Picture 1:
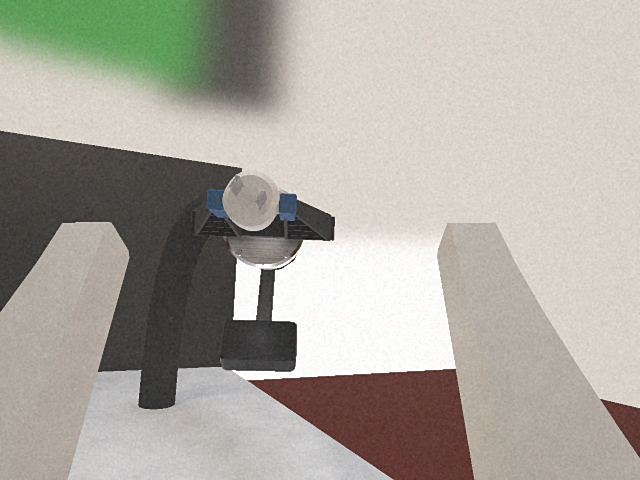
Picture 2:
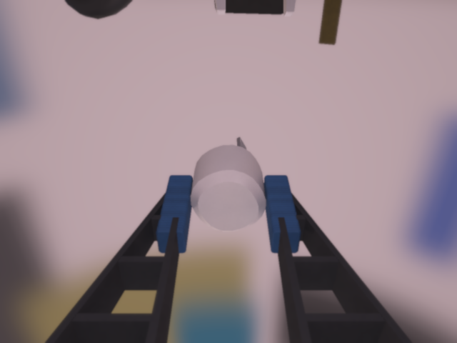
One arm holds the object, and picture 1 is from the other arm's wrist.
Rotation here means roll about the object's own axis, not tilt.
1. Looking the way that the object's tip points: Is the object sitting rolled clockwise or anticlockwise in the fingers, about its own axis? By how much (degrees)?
anticlockwise, 28°
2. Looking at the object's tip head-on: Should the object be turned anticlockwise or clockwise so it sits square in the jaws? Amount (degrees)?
anticlockwise, 28°
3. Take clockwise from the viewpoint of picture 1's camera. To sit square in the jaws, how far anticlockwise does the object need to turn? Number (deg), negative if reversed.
28
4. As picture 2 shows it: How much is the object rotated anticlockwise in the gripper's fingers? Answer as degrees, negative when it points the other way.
28
